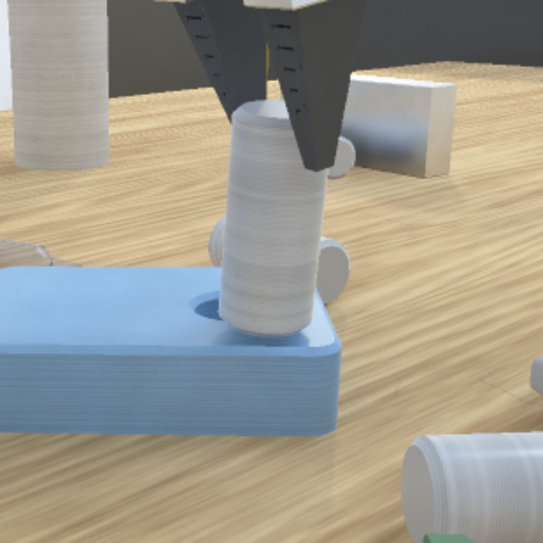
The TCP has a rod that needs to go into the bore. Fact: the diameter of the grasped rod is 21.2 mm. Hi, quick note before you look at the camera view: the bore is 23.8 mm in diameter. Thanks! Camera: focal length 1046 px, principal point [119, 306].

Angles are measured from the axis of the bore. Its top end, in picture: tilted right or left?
right

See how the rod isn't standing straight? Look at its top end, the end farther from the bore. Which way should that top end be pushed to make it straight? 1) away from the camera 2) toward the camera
1

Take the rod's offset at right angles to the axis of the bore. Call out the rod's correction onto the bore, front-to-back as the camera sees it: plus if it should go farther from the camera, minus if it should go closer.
+17.4 mm

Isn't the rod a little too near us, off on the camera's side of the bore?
Yes

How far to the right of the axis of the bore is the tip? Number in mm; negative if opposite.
5.1

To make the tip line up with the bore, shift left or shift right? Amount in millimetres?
left, 5.1 mm

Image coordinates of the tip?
[264, 321]

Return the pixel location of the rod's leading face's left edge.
[225, 318]

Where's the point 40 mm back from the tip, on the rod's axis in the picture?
[279, 150]

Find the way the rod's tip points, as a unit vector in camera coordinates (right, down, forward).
[-0.03, 0.92, 0.39]

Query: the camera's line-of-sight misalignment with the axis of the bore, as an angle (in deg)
72.3 degrees

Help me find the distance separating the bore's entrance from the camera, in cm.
25.8 cm

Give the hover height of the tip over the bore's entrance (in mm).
1.9 mm

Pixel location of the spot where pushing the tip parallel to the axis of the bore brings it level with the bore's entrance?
[264, 329]

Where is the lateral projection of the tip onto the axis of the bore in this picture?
[243, 298]

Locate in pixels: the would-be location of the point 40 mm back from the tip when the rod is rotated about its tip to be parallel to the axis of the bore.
[270, 146]

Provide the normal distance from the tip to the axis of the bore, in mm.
18.1 mm
